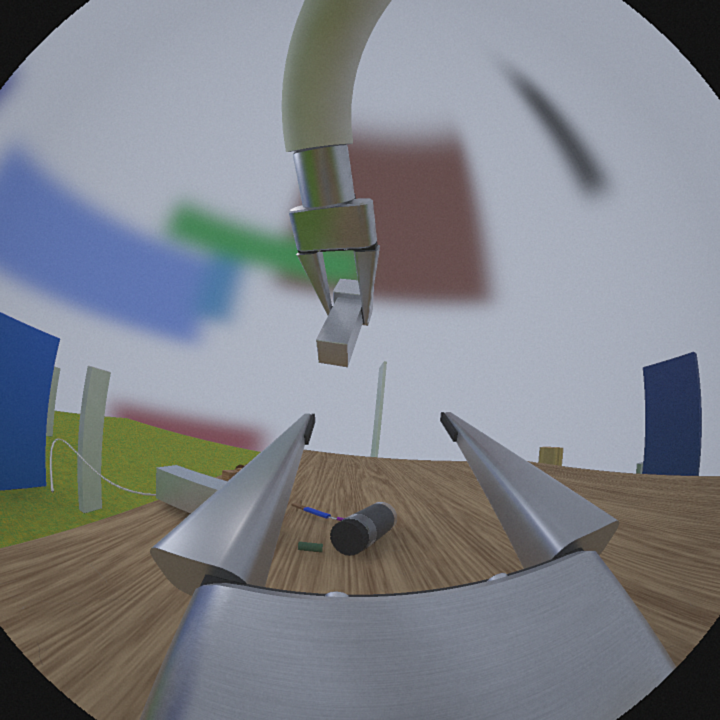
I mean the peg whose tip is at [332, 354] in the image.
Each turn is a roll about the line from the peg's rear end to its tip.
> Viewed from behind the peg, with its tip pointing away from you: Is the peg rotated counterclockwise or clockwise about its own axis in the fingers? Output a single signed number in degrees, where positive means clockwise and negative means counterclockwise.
-8.0
